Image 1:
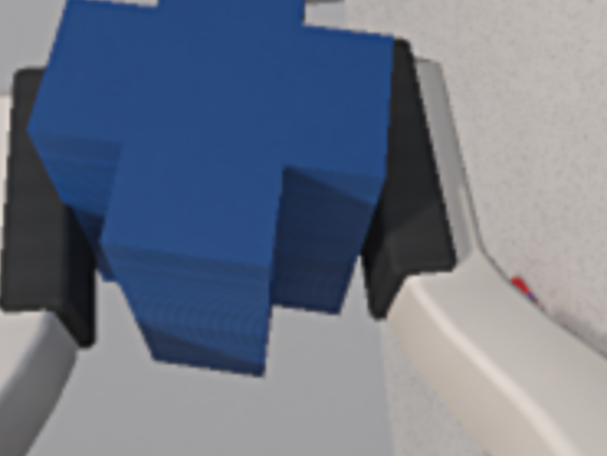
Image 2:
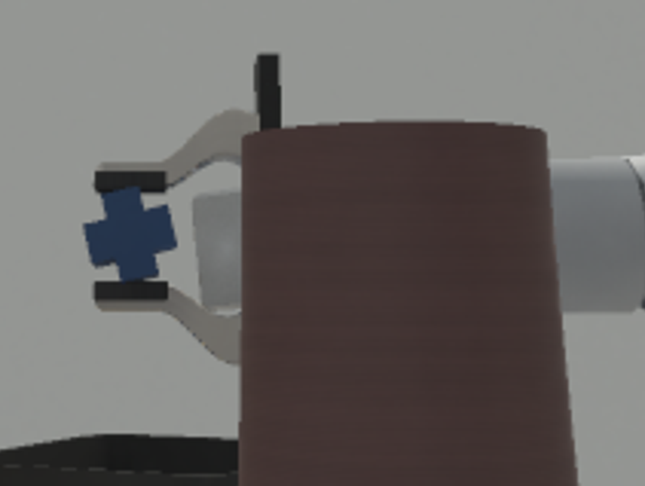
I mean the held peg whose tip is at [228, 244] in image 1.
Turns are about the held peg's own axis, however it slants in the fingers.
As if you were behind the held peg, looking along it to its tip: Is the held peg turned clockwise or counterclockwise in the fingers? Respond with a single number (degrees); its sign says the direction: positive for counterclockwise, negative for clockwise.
-13
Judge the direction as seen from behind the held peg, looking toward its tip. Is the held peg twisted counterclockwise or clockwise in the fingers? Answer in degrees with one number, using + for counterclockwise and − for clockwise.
-13
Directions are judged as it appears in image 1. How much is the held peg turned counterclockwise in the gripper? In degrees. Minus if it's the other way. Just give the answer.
-13
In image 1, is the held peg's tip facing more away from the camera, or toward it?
Away
